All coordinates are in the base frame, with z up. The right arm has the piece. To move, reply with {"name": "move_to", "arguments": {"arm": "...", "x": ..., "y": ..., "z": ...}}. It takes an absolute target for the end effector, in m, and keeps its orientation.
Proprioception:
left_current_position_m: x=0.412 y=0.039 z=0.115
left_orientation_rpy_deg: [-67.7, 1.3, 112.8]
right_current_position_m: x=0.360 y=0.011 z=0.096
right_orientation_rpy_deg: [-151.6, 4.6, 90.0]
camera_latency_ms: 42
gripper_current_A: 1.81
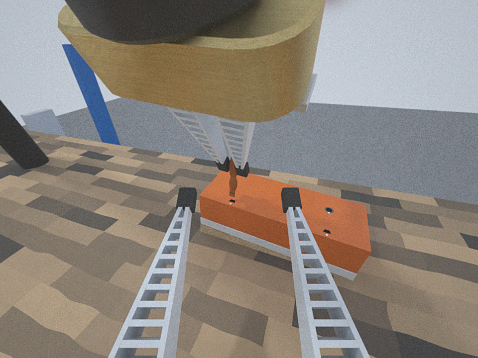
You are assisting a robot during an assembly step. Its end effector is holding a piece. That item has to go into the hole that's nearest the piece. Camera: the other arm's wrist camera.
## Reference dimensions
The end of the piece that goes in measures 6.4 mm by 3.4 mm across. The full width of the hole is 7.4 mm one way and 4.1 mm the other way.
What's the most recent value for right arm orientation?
[-151.6, 4.6, 90.0]
